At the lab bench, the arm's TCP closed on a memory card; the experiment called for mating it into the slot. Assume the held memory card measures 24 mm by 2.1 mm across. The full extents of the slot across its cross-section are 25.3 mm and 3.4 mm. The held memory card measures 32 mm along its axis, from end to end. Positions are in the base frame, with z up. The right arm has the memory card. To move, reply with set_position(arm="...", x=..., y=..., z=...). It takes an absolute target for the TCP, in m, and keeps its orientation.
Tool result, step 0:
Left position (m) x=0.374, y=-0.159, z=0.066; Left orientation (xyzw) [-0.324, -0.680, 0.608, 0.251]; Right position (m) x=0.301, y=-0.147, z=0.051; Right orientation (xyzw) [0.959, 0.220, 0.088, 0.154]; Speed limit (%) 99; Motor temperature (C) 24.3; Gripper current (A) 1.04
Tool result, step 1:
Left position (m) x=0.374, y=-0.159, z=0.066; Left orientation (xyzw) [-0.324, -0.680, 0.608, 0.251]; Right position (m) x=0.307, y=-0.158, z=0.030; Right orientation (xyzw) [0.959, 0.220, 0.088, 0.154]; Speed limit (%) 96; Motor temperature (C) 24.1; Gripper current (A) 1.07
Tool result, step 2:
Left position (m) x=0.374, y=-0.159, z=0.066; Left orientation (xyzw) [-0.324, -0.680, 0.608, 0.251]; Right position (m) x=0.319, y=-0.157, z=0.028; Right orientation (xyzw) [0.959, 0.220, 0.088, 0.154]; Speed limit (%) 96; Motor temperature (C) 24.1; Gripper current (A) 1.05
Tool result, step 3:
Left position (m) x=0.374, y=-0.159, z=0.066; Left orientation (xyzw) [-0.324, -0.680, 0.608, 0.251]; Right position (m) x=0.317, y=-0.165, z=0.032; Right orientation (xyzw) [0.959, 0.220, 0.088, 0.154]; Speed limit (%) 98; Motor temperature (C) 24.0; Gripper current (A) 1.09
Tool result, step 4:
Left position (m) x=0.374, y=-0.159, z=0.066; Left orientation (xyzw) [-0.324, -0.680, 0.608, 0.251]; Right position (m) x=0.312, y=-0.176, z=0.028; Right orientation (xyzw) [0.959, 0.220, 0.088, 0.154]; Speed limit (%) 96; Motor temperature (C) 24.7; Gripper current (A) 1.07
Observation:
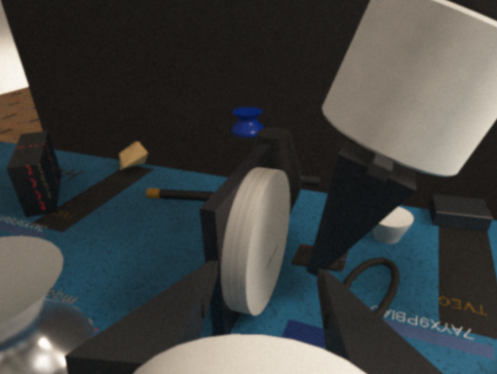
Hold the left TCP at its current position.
set_position(arm="left", x=0.374, y=-0.159, z=0.066)
